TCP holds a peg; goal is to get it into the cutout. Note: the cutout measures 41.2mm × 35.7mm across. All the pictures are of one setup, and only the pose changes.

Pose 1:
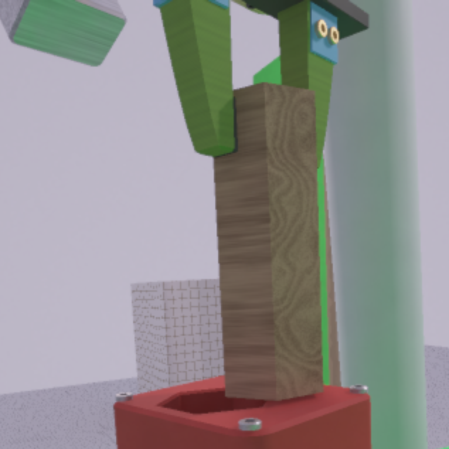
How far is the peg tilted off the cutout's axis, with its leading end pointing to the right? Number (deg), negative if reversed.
0
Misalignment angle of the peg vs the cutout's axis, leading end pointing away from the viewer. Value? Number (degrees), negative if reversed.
0
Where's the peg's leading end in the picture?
(272, 388)
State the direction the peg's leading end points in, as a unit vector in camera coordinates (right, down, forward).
[0.05, 0.99, 0.13]

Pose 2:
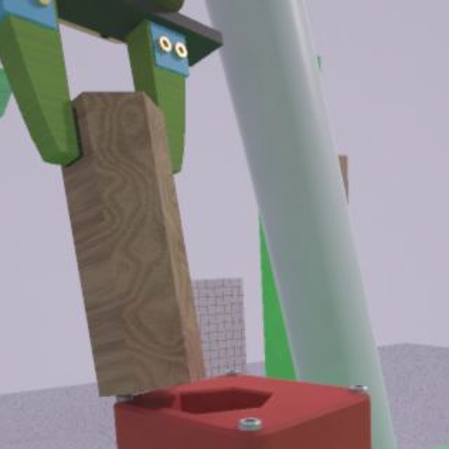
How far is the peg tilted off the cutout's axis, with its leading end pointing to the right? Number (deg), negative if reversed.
6
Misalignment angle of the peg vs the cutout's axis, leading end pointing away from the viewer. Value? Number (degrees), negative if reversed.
-7
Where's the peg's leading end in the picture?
(154, 387)
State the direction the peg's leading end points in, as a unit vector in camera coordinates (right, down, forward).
[0.16, 0.99, 0.02]

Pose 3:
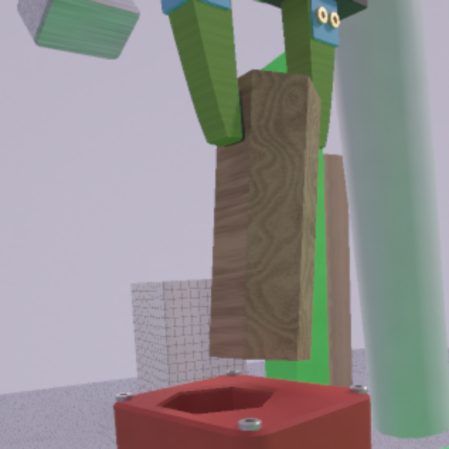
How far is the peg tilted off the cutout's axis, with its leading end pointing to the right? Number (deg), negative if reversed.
-5
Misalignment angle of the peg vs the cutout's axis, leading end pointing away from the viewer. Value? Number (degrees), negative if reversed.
-6
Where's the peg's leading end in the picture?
(260, 358)
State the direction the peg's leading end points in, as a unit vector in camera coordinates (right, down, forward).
[-0.04, 1.00, 0.02]

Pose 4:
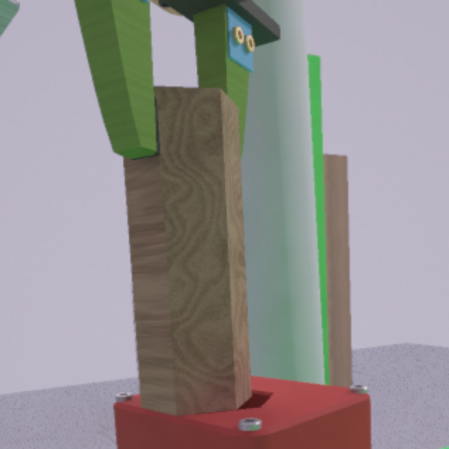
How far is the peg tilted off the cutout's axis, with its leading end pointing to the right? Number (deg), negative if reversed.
0
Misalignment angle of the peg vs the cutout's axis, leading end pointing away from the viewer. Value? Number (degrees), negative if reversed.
0
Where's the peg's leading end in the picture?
(197, 401)
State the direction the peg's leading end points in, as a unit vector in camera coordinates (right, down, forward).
[0.05, 0.99, 0.13]

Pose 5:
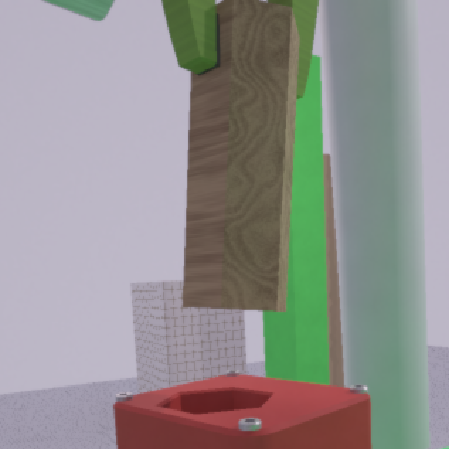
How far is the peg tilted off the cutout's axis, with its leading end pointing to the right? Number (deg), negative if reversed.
-5
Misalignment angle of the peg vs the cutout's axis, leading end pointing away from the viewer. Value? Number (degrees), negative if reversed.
-3
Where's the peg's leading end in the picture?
(235, 309)
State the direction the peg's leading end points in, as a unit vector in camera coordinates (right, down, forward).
[-0.04, 1.00, 0.07]

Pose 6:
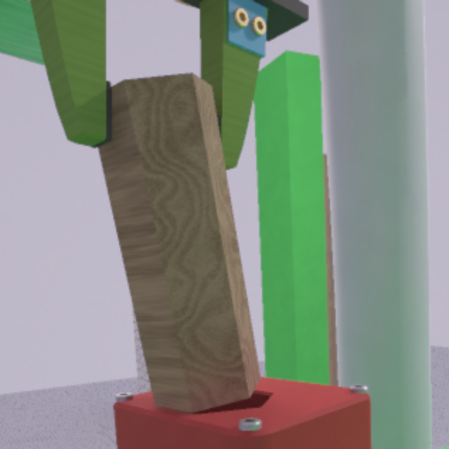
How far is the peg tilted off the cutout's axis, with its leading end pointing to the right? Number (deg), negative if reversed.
7
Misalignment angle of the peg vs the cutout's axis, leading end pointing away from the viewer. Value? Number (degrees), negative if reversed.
6
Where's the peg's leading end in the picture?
(209, 391)
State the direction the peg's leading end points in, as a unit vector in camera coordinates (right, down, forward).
[0.17, 0.96, 0.23]

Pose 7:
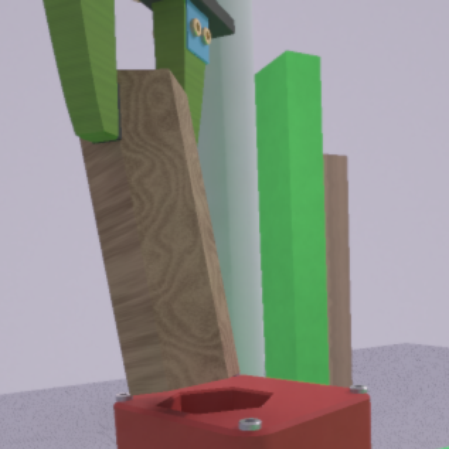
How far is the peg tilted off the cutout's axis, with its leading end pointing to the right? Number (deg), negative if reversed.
8
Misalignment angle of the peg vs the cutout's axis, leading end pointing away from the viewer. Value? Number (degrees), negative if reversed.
-7
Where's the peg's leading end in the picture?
(186, 383)
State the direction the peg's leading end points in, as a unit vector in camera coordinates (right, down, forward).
[0.19, 0.98, 0.02]
